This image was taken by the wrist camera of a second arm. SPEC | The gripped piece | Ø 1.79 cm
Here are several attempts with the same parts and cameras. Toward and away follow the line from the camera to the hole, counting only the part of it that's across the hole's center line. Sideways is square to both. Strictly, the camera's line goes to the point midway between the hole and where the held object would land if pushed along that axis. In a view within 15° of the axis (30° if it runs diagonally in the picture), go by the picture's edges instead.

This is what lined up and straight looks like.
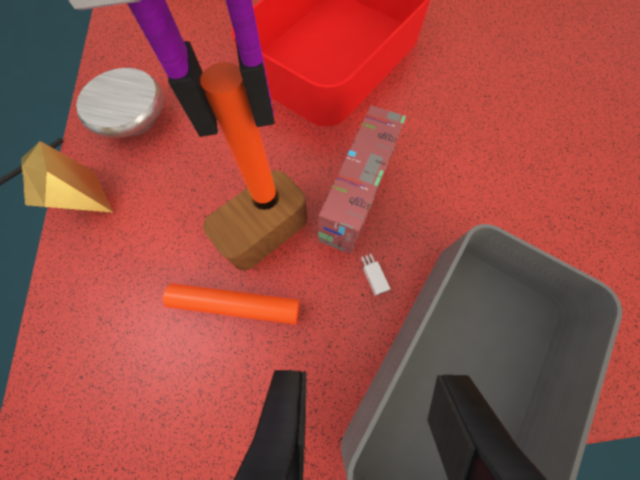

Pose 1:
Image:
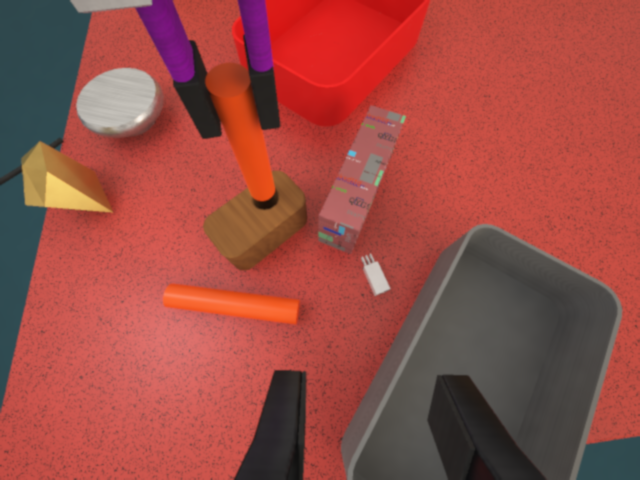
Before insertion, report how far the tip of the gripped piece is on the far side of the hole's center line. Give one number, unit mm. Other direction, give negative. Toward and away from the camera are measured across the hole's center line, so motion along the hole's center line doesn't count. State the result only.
0
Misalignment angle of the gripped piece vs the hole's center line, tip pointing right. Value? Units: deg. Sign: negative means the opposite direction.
-1
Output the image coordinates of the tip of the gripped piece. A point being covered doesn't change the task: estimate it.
[262, 189]
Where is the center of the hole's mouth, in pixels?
[265, 197]
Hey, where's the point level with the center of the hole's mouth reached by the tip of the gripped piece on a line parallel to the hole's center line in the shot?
[265, 197]

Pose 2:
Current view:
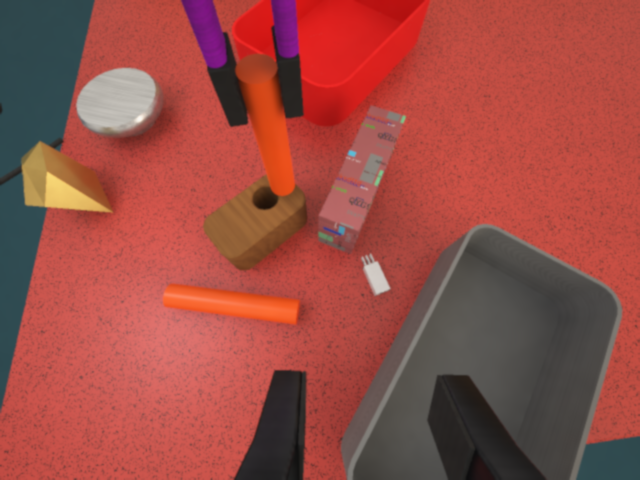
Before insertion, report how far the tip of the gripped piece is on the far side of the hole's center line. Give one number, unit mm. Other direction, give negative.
+2
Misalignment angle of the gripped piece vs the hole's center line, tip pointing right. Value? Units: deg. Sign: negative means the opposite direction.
0
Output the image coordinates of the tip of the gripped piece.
[282, 185]
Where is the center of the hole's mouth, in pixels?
[265, 197]
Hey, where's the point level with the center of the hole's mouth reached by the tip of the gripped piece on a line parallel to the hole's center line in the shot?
[283, 189]

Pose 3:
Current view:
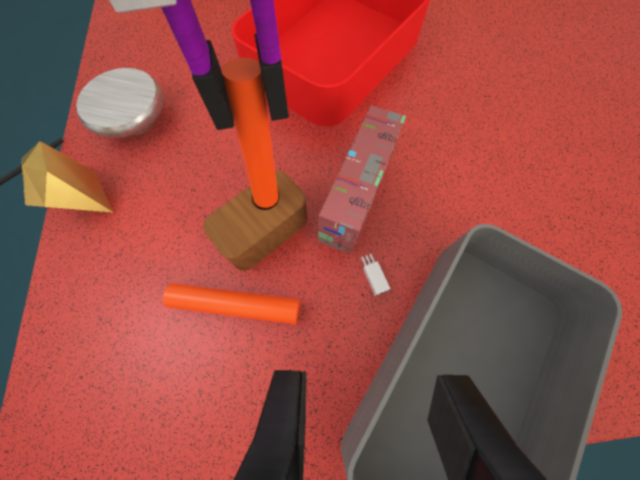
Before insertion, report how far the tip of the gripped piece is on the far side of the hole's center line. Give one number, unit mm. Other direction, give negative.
-2
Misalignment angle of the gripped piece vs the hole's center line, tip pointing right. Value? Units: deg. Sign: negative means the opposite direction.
-5
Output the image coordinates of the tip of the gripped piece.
[266, 197]
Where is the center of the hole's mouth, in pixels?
[265, 197]
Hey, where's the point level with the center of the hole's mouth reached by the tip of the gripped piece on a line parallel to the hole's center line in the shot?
[266, 199]

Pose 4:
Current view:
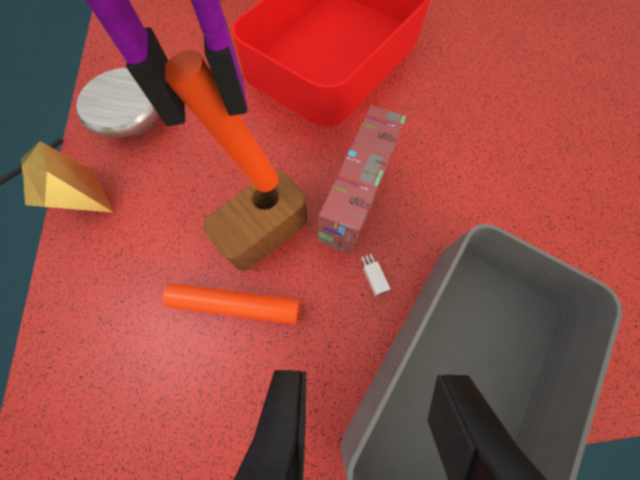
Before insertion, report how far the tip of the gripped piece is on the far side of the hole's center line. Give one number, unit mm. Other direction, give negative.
+5
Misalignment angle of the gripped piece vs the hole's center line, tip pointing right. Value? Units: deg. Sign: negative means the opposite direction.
+11
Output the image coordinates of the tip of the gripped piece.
[266, 180]
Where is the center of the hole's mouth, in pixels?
[265, 197]
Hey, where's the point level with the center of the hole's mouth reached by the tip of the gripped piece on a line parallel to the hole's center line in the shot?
[269, 189]

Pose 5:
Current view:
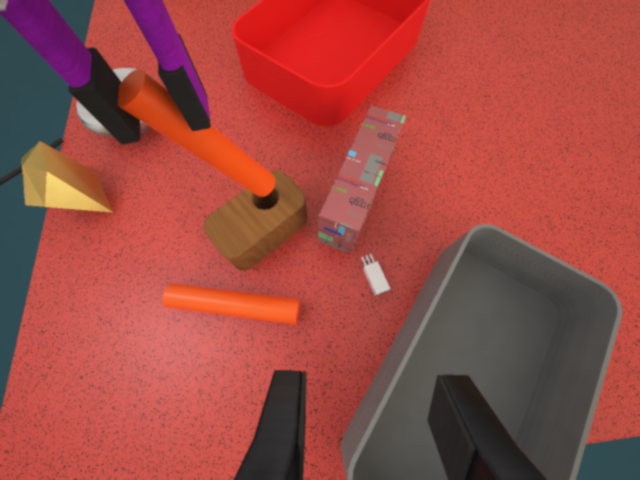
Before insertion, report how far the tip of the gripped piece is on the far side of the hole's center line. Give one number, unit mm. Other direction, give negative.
0
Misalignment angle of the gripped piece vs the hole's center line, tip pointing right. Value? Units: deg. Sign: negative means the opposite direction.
+23
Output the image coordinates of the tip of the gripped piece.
[264, 184]
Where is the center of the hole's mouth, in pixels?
[265, 197]
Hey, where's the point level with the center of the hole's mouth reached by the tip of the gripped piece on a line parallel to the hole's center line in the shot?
[268, 196]

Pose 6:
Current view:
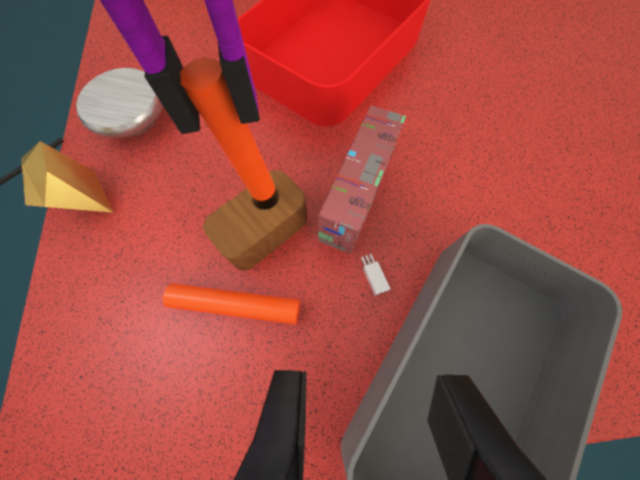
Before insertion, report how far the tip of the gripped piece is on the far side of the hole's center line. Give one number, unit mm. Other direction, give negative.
0
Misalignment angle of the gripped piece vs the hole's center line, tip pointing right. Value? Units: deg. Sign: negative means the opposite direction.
+5
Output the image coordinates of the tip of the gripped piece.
[262, 189]
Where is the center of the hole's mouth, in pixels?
[265, 197]
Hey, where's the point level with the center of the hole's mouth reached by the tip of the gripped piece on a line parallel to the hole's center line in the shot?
[265, 196]
